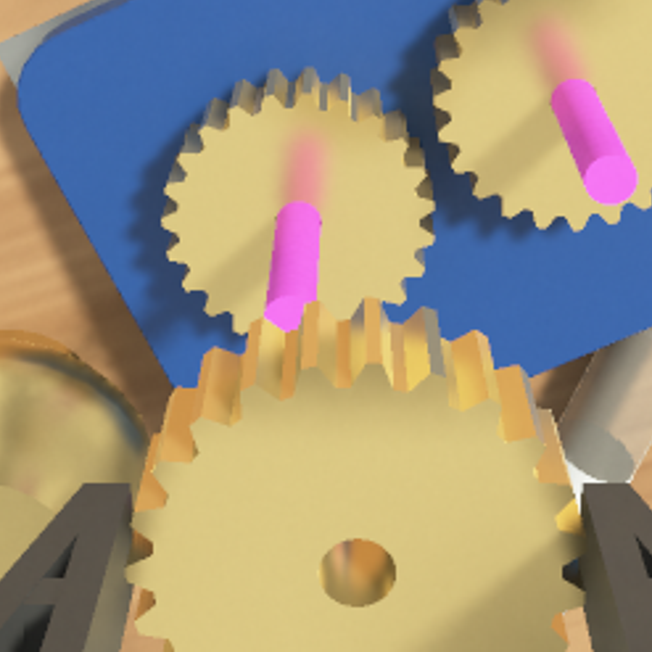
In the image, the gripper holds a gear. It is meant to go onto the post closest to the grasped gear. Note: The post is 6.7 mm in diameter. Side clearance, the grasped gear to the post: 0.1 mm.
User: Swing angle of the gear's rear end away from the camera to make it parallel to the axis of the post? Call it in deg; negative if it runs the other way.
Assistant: 1
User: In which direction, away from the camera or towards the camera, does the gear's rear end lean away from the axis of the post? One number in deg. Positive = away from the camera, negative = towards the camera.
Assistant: -1
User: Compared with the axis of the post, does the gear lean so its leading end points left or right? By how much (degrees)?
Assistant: 0 degrees
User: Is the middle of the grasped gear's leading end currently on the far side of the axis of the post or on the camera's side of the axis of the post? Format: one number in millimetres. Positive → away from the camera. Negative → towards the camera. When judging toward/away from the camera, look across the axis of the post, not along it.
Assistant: -5
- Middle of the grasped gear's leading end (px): [356, 490]
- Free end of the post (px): [289, 319]
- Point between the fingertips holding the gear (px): [356, 531]
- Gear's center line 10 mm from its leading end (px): [357, 553]
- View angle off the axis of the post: 28 degrees
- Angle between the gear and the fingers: 2 degrees
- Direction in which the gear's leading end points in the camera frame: [-0.01, -0.25, 0.97]
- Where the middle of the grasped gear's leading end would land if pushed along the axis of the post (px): [355, 284]
